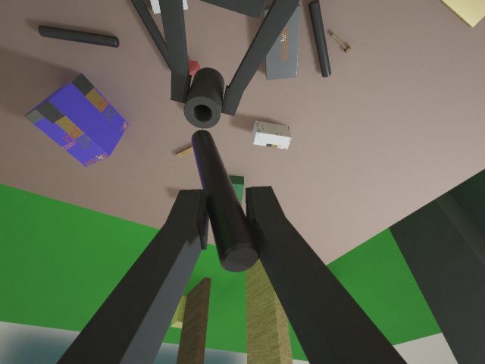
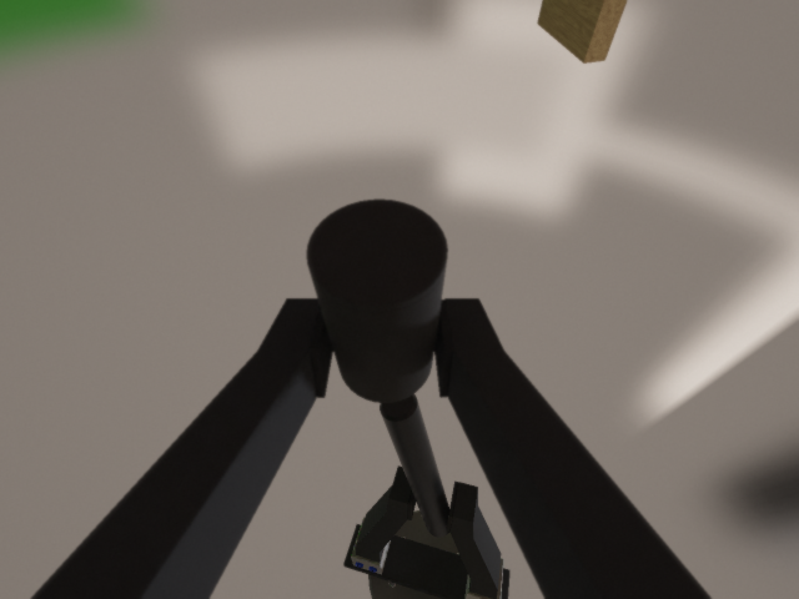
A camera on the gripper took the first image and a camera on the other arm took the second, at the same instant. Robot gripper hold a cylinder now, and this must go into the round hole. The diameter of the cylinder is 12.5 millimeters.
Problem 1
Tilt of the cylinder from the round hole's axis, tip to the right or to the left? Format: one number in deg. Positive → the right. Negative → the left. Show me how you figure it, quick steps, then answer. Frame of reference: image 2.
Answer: Tip at (397, 402)
50 mm back along its center line: (424, 480)
If it were straight, that would be at (398, 445)
The difference has a component of 23.2 px to the right
At about 2.47 px/mm, that's 23.2 / 2.47 = 9.4 mm
Its rear end leans asin(9.4 / 50) = 11° that way, so its tip points to the left
=> -11
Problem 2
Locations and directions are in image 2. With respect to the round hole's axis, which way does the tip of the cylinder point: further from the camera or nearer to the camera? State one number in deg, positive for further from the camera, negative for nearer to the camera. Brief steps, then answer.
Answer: Tip at (397, 402)
50 mm back along its center line: (424, 480)
If it were straight, that would be at (398, 445)
The difference has a component of 38.2 px nearer to the camera
At about 2.59 px/mm, that's 38.2 / 2.59 = 14.7 mm
Its rear end leans asin(14.7 / 50) = 17° that way, so its tip points further from the camera
=> 17
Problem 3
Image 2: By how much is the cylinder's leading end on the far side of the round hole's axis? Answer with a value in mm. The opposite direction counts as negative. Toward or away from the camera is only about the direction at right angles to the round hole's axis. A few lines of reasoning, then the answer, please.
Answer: Image 2: tip at (397, 402), round hole at (385, 358)
Image 1: tip at (201, 139), round hole at (202, 113)
Let g be the gap along the axis, d the offset away from image 2's camera, and s the offset to the right in image 2
s ≈ 2.9 mm
In image 2 it looks 14.2 mm out along the axis: 0.44 g - 0.9 d + 0.03 s = 14.2
In image 1 it looks 14.2 mm out along the axis: 0.54 g + 0.84 d + 0.01 s = 14.2
Solving: g = 28.8 mm, d = -1.6 mm
=> -1.6
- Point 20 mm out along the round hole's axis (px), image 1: (198, 131)
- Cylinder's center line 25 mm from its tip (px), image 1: (208, 159)
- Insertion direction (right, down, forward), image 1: [0.01, -0.73, 0.68]
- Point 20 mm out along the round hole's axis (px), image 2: (387, 387)
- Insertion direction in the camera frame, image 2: [0.00, -0.56, -0.83]
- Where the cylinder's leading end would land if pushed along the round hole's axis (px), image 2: (397, 363)
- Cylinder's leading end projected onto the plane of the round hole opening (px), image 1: (207, 112)
